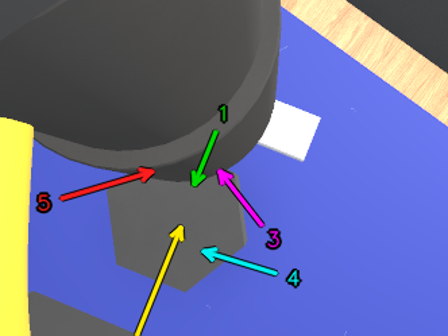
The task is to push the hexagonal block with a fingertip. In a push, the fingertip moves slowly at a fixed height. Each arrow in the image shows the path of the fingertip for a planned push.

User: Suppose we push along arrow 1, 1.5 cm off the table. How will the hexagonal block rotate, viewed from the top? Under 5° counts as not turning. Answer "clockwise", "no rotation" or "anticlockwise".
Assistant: no rotation
